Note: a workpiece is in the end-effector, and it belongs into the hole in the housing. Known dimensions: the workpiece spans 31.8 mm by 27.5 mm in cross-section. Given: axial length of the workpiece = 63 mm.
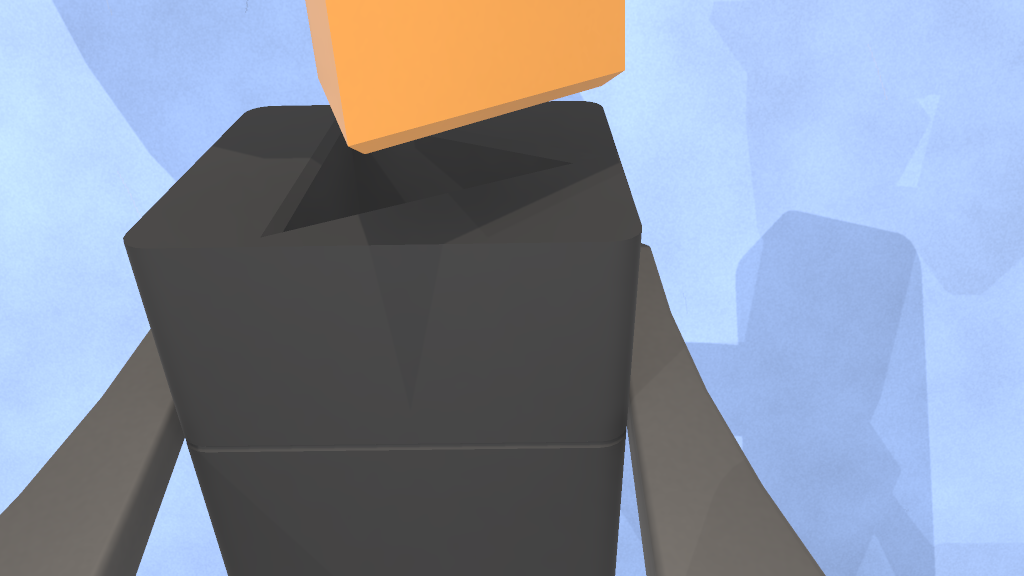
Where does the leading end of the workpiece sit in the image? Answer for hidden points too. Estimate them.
(436, 106)

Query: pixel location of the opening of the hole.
(406, 159)

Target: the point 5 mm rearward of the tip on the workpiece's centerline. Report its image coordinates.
(430, 48)

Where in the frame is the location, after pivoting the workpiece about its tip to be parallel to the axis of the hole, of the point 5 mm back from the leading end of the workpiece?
(432, 49)

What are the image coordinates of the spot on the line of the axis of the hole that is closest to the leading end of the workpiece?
(398, 75)

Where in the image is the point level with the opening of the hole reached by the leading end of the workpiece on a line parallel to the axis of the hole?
(442, 198)

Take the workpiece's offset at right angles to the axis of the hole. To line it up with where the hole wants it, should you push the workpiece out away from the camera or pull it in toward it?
Push out

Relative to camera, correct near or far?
Far

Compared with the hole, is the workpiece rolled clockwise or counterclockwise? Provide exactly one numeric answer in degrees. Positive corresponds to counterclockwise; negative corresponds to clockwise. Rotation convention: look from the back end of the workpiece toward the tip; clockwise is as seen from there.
17

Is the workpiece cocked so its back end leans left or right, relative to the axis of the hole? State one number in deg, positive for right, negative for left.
-2

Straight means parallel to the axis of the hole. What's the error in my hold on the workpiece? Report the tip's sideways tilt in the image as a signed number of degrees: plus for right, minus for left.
2°

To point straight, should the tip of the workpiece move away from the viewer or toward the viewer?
away

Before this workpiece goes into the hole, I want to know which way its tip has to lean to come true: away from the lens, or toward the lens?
Away from the lens

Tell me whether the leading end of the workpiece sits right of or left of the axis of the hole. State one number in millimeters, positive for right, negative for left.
3.3
